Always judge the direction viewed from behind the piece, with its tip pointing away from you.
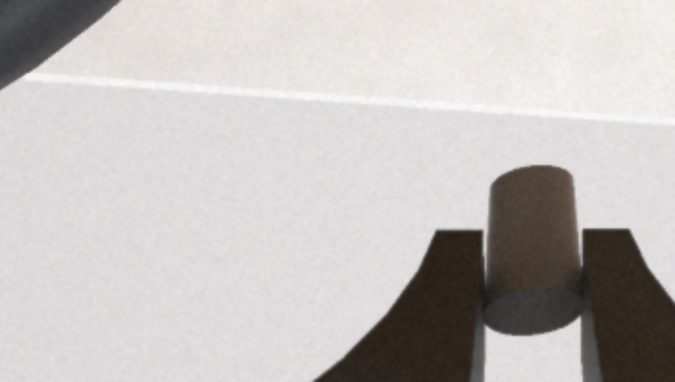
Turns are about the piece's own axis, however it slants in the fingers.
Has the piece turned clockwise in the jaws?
No

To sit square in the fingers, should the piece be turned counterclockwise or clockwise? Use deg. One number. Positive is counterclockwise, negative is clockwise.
-10
